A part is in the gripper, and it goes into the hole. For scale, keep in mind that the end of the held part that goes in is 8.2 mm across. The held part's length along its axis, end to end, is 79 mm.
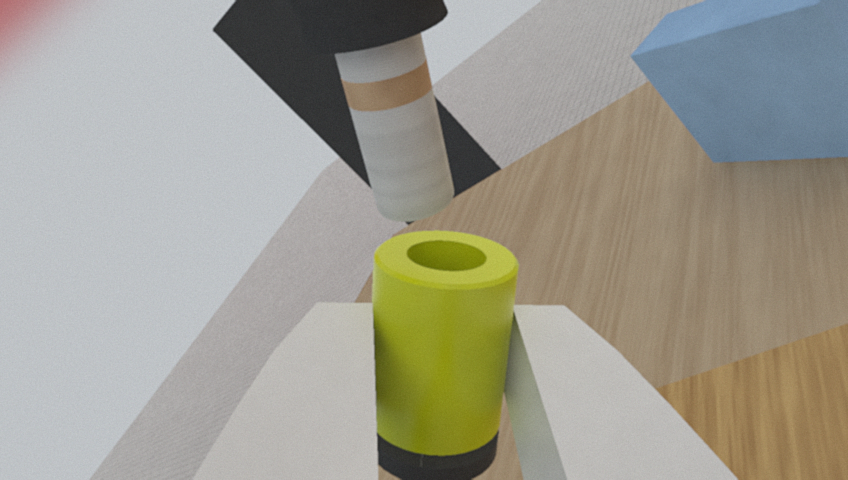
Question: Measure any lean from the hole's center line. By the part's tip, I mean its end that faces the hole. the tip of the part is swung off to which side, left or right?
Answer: right

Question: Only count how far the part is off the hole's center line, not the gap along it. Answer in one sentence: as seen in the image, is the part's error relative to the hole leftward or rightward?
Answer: Its error is leftward.

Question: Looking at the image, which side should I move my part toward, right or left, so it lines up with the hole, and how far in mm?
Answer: Right, 3.5 mm

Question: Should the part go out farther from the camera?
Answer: No

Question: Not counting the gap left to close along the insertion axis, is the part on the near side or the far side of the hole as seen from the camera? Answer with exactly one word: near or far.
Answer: far

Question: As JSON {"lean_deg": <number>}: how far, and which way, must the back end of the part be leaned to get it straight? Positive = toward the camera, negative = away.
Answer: {"lean_deg": -11}
